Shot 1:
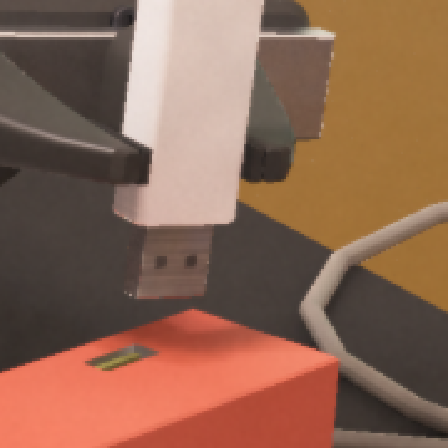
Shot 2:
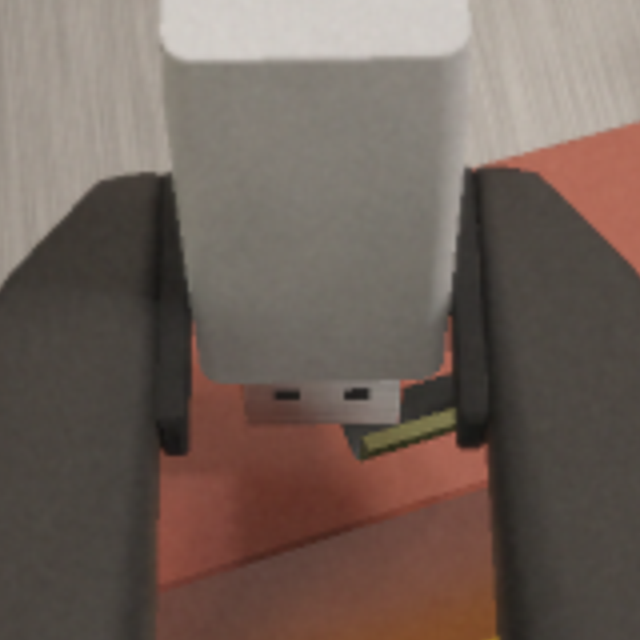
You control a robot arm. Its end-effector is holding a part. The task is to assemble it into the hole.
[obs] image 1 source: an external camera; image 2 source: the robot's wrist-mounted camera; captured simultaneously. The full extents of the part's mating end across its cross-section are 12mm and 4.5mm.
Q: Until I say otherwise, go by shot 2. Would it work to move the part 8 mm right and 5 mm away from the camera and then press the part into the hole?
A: Not yet. Tilt the part's back end 4° right and 3° away from the camera, pivoting on its tip. Twist it 20° counterclockwise, as seen from its back end. Then make that move, and slide it straight in.
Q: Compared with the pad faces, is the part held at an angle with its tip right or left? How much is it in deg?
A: 0°
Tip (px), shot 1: (163, 293)
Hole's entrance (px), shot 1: (121, 357)
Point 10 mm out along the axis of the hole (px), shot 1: (126, 295)
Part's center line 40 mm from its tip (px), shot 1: (196, 35)
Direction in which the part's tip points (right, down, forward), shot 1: [-0.10, 0.95, 0.30]
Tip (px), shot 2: (322, 399)
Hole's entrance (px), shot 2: (416, 413)
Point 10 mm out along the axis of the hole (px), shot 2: (431, 356)
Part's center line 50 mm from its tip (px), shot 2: (315, 23)
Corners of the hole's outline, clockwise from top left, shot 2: (333, 408), (474, 365), (498, 418), (356, 463)
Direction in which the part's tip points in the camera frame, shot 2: [0.01, 0.53, 0.85]
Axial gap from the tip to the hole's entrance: 8 mm
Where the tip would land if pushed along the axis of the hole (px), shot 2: (314, 445)
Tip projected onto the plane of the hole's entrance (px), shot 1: (160, 344)
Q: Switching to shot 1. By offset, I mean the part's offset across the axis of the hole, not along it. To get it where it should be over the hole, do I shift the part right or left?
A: left
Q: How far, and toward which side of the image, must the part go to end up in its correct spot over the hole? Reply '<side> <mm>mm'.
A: left 6mm
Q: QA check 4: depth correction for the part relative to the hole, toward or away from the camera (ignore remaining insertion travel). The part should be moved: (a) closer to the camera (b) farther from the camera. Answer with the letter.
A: a
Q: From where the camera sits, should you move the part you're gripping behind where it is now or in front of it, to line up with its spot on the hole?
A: In front
